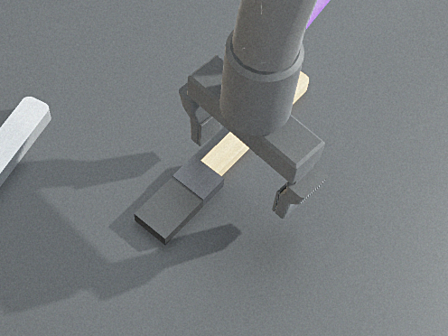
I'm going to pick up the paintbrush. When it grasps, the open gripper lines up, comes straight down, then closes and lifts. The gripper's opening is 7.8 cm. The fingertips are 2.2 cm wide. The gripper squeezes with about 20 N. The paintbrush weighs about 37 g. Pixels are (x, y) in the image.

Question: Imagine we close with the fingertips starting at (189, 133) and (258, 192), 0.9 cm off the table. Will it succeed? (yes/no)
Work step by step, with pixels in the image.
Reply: Way in: clear.
The fingers overlap it by 0.3 cm from their tips.
Width at the pads: 1.8 cm
Once gripped, the pads press on it head-on.
Weight: about 37 g
Center of mass: (219, 160), 0.1 cm horizontally from the middle of where it's gripped
The pads can hold that.
Answer: yes
